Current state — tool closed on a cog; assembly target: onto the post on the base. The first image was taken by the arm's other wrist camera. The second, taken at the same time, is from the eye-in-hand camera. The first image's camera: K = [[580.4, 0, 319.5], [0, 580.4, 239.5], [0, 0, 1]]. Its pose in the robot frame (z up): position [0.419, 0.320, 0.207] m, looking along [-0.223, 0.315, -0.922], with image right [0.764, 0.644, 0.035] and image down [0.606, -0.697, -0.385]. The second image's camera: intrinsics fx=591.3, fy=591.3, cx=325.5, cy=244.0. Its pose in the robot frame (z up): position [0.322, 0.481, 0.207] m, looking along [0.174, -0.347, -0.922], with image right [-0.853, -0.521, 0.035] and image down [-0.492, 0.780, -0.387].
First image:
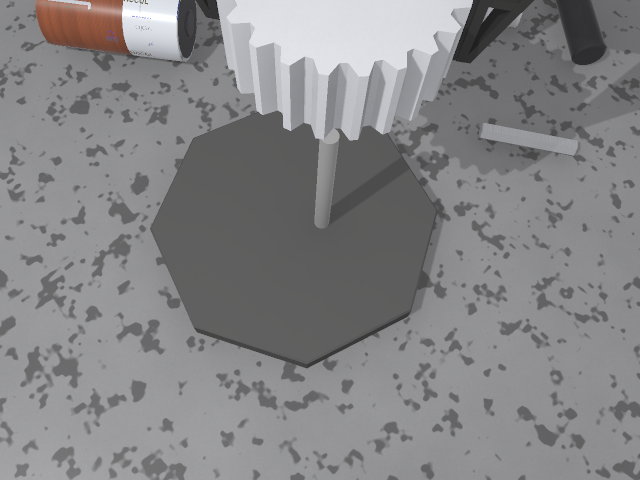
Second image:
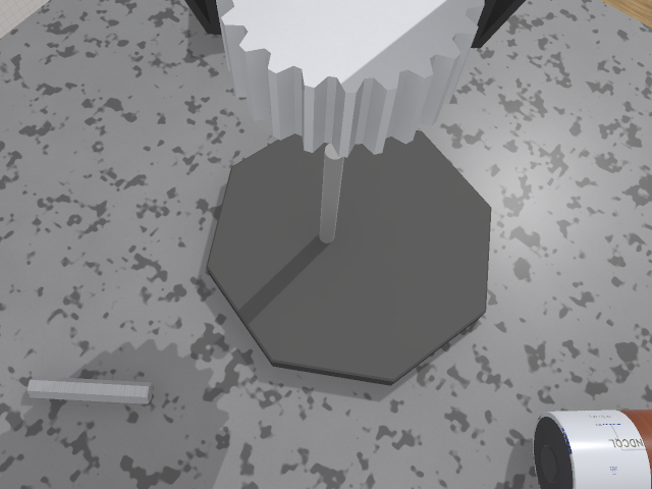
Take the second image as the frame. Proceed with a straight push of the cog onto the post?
Yes. It's lined up and straight, so guide it straight on.
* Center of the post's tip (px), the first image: [329, 135]
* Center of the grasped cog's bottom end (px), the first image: [337, 44]
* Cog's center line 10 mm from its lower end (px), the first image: [340, 13]
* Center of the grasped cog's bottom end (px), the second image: [343, 58]
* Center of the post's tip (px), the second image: [334, 150]
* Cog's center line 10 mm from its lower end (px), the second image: [346, 26]
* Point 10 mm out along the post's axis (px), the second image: [336, 131]
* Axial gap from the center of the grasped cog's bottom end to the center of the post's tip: 3.96 cm
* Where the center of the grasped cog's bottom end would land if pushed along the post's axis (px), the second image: [334, 149]
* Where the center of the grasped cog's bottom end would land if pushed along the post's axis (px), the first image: [329, 136]
